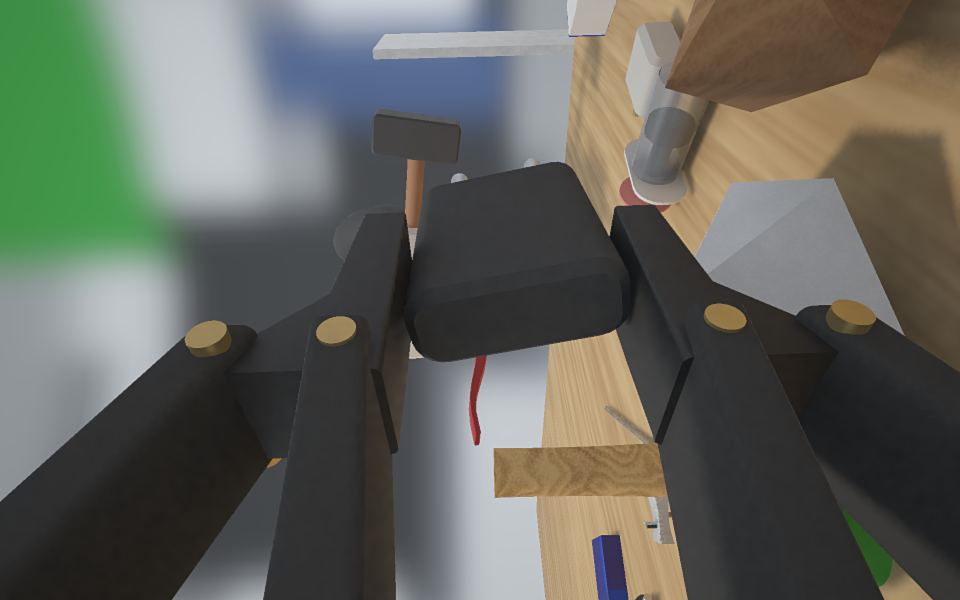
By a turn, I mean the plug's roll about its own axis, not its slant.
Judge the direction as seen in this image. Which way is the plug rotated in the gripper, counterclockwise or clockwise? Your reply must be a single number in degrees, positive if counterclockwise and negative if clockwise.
10

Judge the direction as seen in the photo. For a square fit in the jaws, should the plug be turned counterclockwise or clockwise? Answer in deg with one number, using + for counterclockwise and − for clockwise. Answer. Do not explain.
-10

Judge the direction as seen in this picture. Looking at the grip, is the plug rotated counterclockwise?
yes
